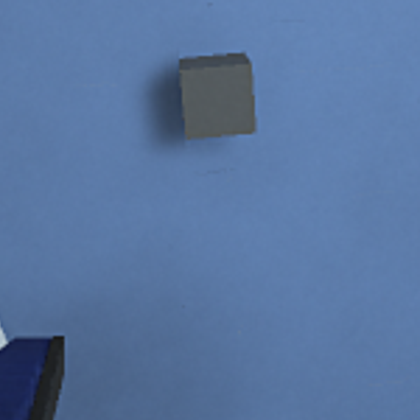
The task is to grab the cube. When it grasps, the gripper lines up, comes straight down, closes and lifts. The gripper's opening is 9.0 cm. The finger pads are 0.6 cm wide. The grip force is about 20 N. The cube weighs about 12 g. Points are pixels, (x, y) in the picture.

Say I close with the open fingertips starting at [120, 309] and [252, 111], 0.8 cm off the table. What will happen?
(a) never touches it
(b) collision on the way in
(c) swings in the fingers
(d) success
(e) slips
b
